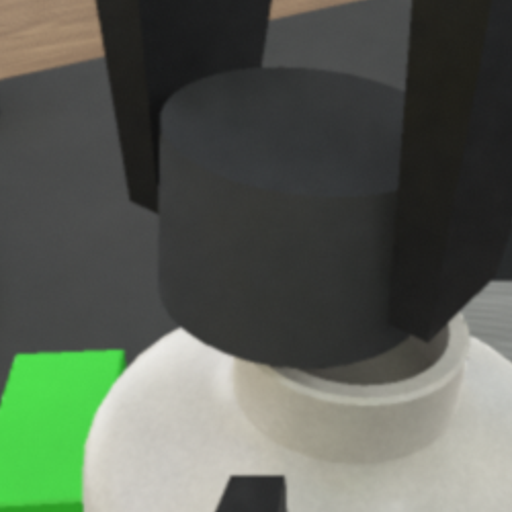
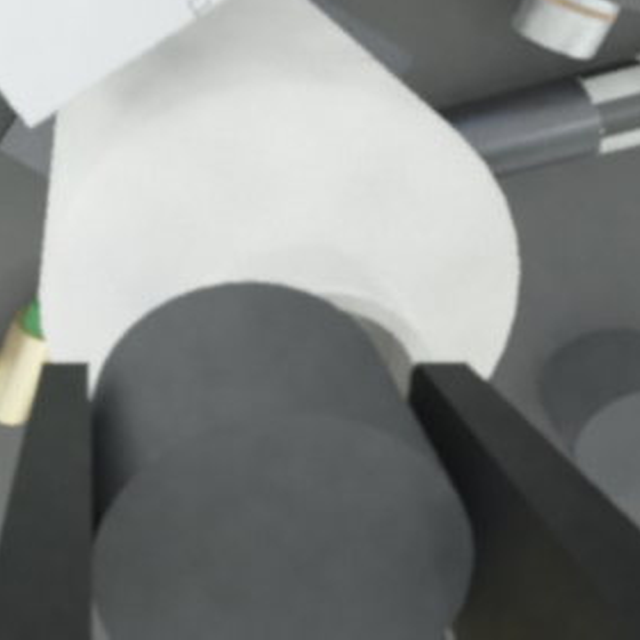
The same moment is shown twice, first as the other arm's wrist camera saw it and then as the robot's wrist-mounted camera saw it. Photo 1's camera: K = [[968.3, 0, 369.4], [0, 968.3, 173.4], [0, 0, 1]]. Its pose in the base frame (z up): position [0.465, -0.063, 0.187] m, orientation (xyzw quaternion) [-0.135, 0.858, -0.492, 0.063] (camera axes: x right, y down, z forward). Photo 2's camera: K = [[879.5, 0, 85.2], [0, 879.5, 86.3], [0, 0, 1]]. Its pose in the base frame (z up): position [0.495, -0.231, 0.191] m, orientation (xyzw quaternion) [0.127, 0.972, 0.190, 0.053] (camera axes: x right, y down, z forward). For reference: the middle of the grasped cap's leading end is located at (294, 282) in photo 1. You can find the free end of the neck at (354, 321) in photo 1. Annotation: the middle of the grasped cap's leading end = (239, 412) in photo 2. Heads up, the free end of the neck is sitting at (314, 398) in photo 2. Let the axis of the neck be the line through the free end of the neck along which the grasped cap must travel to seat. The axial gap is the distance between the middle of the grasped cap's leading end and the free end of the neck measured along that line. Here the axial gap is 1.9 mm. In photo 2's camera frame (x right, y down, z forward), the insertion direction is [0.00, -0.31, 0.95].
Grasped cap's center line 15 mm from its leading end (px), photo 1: (305, 180)
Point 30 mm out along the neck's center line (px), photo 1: (382, 103)
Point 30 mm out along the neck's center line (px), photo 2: (401, 626)
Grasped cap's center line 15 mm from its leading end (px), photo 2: (264, 510)
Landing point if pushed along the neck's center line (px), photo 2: (236, 401)
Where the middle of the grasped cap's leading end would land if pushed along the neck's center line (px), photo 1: (293, 294)
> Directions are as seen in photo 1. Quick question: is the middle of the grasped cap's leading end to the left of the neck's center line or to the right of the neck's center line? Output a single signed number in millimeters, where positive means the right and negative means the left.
-8
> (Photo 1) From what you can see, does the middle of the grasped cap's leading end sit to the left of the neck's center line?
Yes
